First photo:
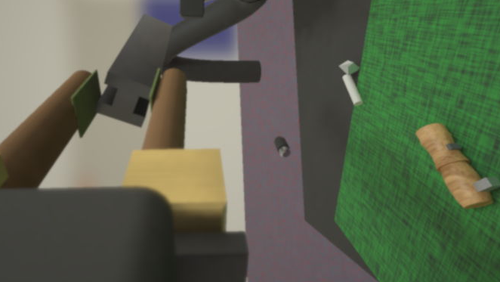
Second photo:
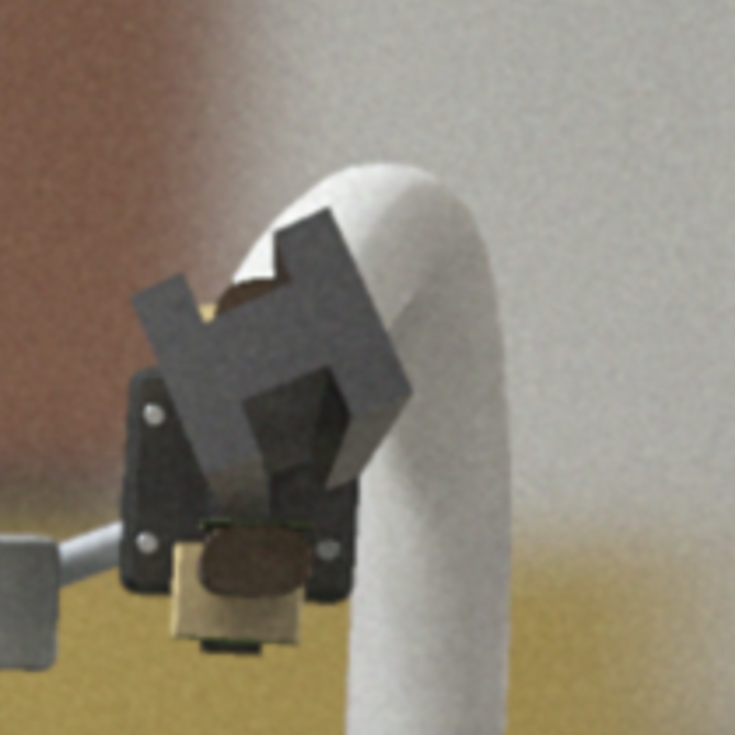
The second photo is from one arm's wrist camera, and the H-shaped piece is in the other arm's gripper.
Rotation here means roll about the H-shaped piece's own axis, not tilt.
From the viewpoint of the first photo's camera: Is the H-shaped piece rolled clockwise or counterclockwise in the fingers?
clockwise
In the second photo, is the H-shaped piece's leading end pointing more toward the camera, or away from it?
toward
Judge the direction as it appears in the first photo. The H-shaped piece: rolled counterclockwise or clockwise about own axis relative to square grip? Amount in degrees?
clockwise, 24 degrees
